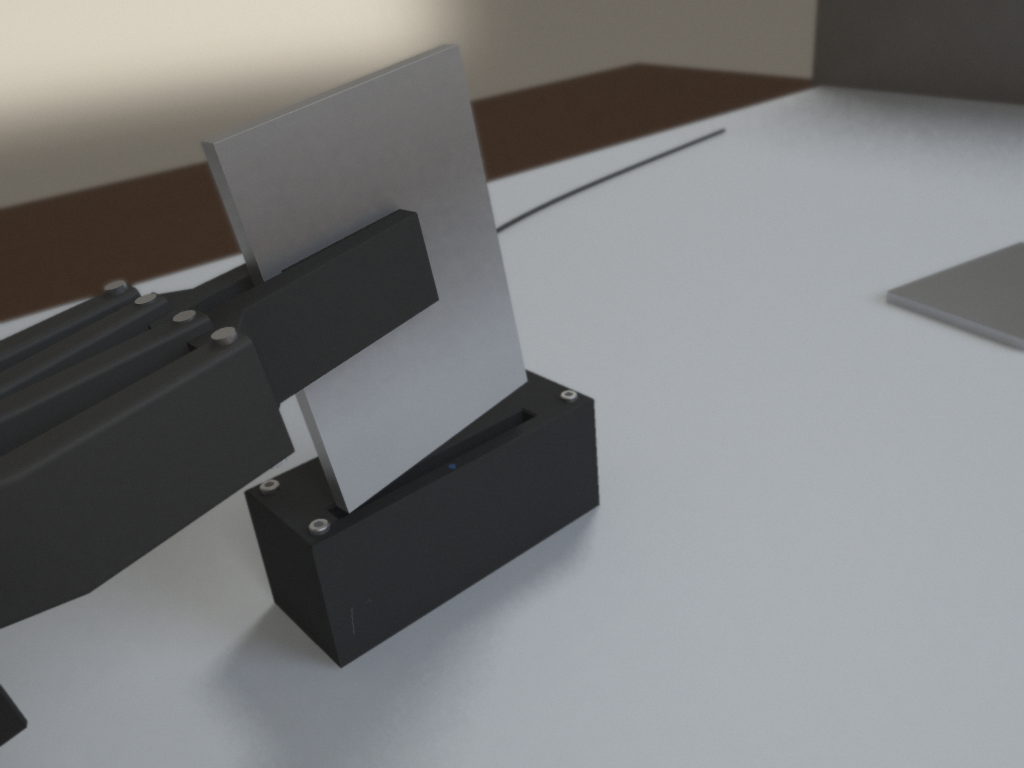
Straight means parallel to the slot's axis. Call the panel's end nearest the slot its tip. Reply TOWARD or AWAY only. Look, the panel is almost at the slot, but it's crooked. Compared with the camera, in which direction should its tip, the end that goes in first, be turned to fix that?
TOWARD
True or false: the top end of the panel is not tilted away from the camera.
True
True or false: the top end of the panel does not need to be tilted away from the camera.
False
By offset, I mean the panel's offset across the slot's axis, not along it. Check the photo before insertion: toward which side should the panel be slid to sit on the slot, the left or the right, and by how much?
The left, 1.0 mm
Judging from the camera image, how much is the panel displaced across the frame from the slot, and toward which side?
1.0 mm toward the right
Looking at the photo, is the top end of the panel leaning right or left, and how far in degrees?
Left, 6°
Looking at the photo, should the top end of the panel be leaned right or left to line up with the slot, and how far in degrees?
Right, 6°
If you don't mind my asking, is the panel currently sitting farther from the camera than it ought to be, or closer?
closer
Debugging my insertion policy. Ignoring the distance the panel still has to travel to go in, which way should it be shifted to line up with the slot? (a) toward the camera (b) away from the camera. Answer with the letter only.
b
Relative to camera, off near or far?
Near
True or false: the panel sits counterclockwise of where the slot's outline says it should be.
True.
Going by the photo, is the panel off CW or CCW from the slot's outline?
It's off 5° CCW.
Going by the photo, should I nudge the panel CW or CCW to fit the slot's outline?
Nudge it 5° CW.
